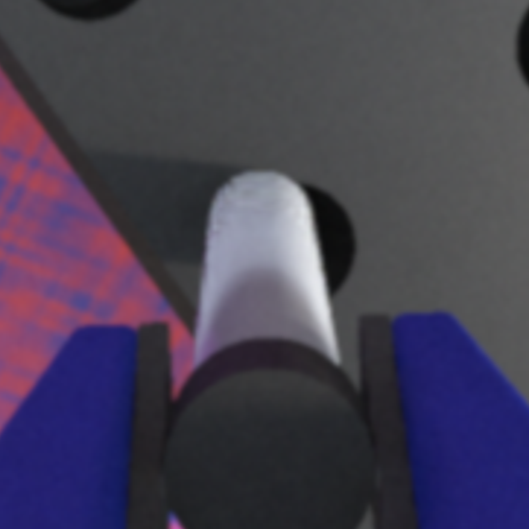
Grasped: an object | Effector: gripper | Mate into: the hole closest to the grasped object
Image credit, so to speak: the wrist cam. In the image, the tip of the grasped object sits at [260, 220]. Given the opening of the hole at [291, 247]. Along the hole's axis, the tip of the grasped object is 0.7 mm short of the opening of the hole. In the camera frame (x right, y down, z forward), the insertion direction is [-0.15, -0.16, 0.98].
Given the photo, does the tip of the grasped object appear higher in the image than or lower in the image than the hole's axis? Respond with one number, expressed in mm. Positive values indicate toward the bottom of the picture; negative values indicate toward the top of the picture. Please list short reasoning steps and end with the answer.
Tip at [260, 220], hole at [291, 247]
Gap along the axis ≈ 0.7 mm
Pushed straight in, it lands at [259, 219]
Its miss has a component of 28.1 px toward the top of the picture
Scale that way ≈ 9.99 px/mm
Offset = 28.1 / 9.99 = 2.8 mm
=> -2.8

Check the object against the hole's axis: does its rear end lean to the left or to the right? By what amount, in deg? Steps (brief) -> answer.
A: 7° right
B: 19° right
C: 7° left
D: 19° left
Tip at [260, 220]
50 mm back along its center line: [264, 330]
If it were straight, that would be at [346, 312]
The difference has a component of 81.6 px to the left
At about 13.18 px/mm, that's 81.6 / 13.18 = 6.2 mm
Its rear end leans asin(6.2 / 50) = 7° that way, so its tip points to the right
=> C

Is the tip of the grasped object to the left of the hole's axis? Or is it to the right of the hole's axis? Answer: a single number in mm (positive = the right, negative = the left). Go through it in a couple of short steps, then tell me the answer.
Tip at [260, 220], hole at [291, 247]
Gap along the axis ≈ 0.7 mm
Pushed straight in, it lands at [259, 219]
Its miss has a component of 32.4 px to the left
Scale that way ≈ 10.01 px/mm
Offset = 32.4 / 10.01 = 3.2 mm
=> -3.2

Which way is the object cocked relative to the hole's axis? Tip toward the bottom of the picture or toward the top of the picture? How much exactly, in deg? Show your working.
Tip at [260, 220]
50 mm back along its center line: [264, 330]
If it were straight, that would be at [346, 312]
The difference has a component of 16.2 px toward the bottom of the picture
At about 13.1 px/mm, that's 16.2 / 13.1 = 1.2 mm
Its rear end leans asin(1.2 / 50) = 1° that way, so its tip points toward the top of the picture
=> 1° up

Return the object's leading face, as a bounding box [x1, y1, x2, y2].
[214, 175, 306, 266]

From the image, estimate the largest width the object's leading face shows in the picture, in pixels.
93

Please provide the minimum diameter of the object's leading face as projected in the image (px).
91

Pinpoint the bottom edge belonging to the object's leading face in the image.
[260, 266]

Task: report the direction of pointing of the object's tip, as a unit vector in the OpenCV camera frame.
[-0.02, -0.19, 0.98]
